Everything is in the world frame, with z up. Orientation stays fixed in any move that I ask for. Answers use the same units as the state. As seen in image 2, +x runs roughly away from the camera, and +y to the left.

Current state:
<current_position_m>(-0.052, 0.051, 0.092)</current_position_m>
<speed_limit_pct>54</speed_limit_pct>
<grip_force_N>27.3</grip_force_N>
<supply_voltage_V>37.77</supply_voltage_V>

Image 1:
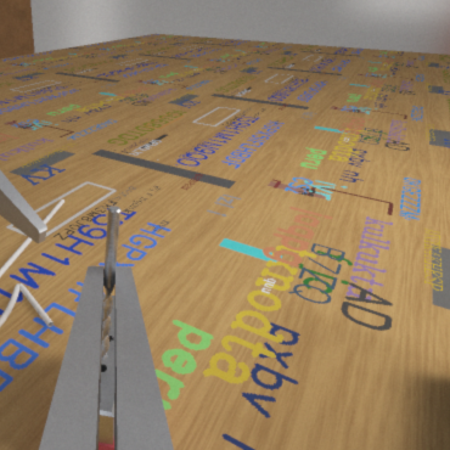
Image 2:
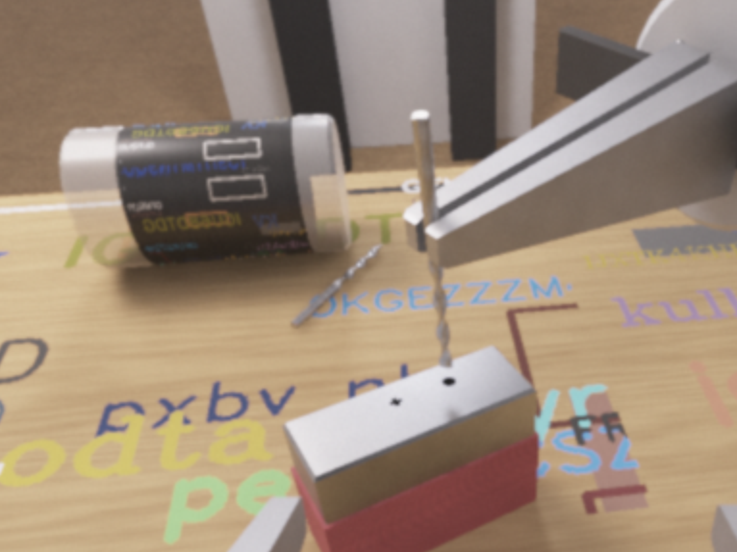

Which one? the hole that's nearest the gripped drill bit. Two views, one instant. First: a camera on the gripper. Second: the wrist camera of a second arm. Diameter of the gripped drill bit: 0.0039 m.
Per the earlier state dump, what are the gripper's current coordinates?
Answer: (-0.052, 0.051, 0.092)
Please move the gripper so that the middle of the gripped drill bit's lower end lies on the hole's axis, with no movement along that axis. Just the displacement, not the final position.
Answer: (0.000, -0.001, 0.000)
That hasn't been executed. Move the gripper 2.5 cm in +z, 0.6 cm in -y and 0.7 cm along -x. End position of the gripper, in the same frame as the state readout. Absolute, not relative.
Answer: (-0.059, 0.045, 0.117)
